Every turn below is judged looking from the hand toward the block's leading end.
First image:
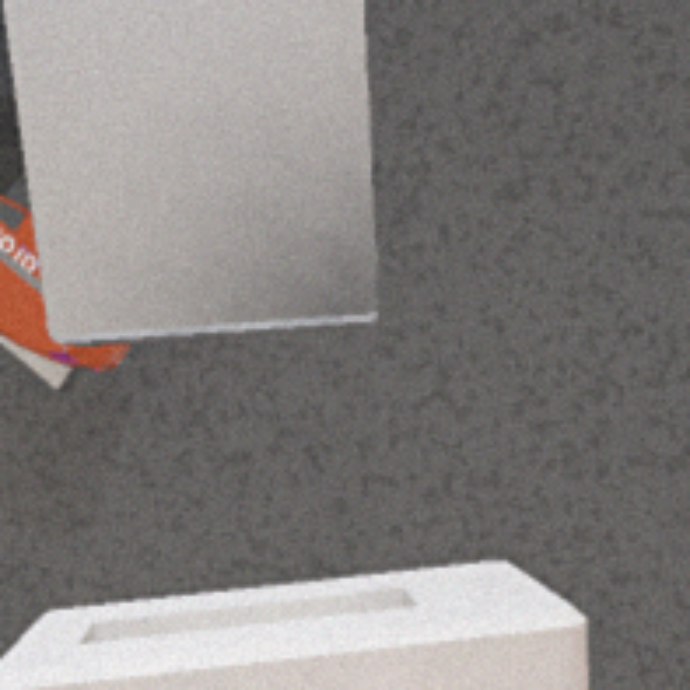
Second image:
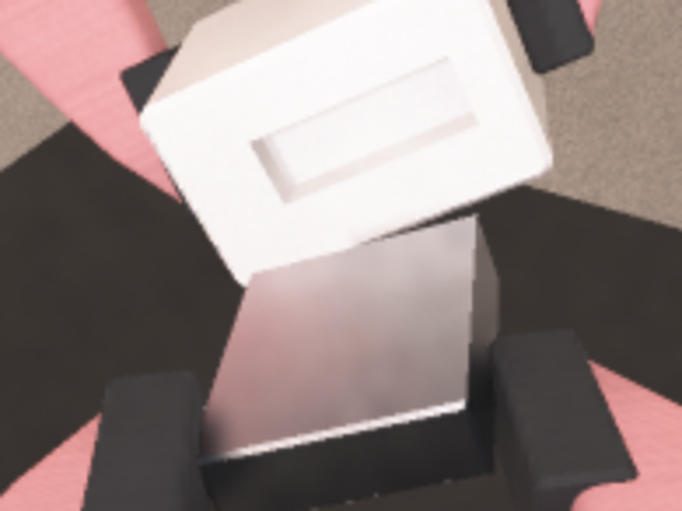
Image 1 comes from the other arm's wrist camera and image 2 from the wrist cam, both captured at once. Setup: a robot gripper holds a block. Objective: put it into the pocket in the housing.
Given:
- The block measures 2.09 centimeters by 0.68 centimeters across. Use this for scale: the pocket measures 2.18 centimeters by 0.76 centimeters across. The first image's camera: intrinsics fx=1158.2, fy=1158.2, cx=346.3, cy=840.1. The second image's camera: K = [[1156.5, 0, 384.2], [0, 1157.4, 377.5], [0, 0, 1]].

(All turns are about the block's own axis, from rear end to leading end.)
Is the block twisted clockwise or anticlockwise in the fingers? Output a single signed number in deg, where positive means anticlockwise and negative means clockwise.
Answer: 15
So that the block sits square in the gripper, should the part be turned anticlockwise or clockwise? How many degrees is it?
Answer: clockwise, 15 degrees
